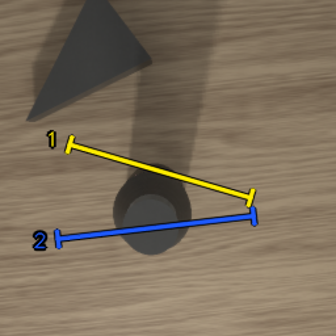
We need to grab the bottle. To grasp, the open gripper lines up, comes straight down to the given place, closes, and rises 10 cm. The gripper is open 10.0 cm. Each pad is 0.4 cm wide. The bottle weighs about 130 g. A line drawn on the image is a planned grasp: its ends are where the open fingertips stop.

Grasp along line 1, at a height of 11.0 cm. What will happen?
The fingers miss it, and close on air.
